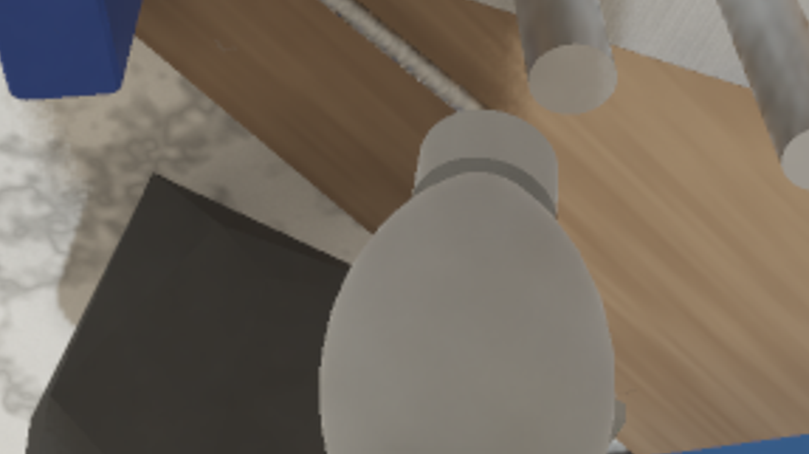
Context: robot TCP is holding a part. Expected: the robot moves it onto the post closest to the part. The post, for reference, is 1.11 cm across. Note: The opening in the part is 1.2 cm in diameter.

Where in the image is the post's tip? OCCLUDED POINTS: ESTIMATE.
[572, 79]
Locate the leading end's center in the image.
[488, 163]
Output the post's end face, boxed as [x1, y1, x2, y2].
[528, 44, 617, 114]
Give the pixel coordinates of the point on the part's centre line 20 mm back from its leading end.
[474, 300]
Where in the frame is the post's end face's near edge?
[567, 44]
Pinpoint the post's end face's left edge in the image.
[528, 86]
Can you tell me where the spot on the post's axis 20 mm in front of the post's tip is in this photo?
[599, 203]
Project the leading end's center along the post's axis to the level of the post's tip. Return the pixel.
[479, 88]
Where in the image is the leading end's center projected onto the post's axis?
[589, 155]
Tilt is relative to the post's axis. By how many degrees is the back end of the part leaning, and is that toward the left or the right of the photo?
8.6°, toward the left.
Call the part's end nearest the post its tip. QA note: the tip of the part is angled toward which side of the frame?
Right
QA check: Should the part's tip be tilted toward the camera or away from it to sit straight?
The tip should be tilted 3.9° toward the camera.
